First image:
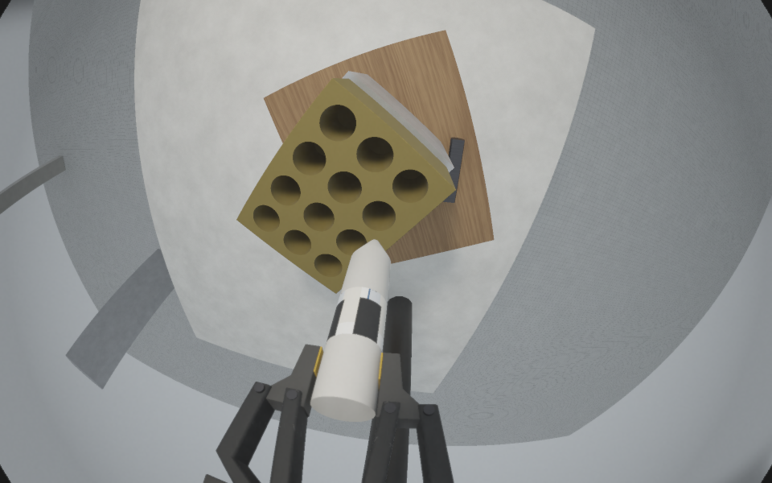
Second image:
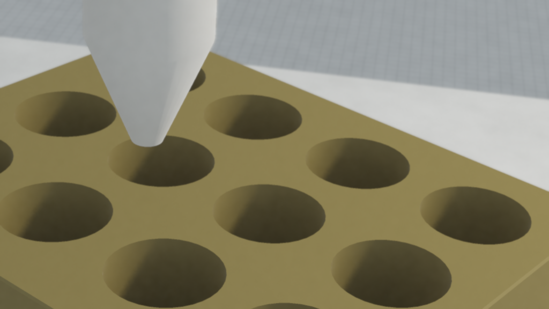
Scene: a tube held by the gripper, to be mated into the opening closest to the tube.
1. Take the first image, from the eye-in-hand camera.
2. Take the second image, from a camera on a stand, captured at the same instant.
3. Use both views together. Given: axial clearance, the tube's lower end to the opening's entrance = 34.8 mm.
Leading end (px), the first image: [374, 243]
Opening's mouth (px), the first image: [378, 216]
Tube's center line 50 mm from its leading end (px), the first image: [365, 288]
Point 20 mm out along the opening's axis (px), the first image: [376, 228]
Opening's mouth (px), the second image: [164, 271]
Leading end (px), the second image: [147, 139]
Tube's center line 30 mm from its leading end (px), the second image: [149, 12]
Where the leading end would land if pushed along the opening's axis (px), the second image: [144, 271]
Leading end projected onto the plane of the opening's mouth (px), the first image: [379, 221]

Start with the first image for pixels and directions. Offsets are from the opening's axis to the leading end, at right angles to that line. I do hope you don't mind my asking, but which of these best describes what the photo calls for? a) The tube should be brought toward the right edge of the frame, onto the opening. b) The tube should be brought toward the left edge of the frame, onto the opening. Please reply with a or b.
b

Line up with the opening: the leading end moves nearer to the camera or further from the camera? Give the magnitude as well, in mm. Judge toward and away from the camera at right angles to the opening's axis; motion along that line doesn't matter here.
Nearer, 4.6 mm

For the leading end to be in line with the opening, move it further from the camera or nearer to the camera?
Nearer
